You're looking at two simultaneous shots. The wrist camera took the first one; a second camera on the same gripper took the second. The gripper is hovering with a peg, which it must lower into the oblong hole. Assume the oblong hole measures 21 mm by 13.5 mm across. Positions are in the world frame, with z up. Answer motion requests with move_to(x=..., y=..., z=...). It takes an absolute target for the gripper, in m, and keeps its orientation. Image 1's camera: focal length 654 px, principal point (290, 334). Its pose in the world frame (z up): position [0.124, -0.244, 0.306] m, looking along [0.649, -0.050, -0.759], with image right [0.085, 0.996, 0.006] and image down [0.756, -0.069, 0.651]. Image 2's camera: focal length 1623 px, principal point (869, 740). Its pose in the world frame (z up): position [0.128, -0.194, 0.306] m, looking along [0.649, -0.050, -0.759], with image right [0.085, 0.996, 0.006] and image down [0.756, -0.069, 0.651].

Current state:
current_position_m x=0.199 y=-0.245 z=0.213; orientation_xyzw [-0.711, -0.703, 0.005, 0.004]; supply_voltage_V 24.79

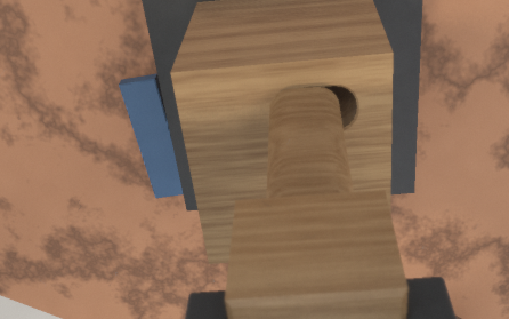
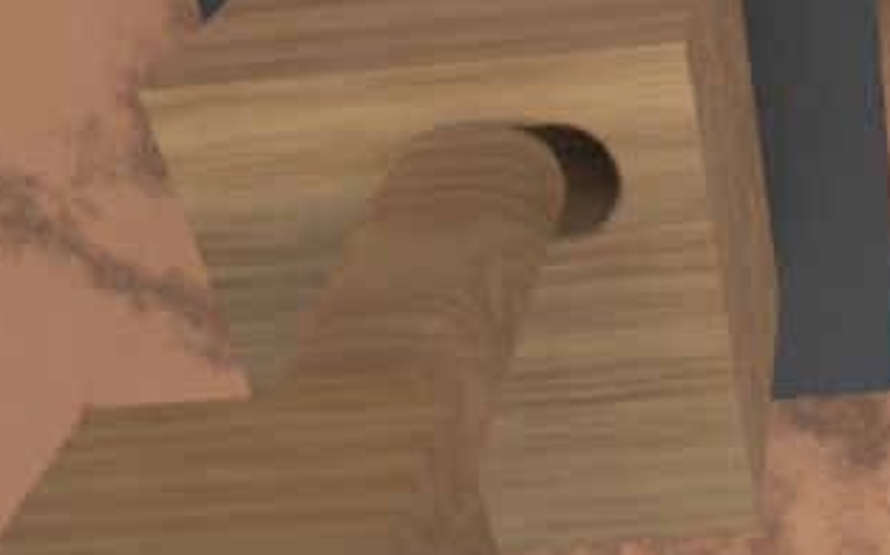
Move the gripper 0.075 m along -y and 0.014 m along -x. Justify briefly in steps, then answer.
Now at x=0.199 y=-0.245 z=0.213
Move by x=-0.014 y=-0.075 z=0.000
x: 0.199 - 0.014 = 0.185
y: -0.245 - 0.075 = -0.320
z: 0.213 + 0.000 = 0.213
Final answer: move_to(x=0.185, y=-0.320, z=0.213)

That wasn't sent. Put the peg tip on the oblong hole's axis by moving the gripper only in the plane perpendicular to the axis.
move_to(x=0.201, y=-0.240, z=0.213)

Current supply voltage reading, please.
24.79 V
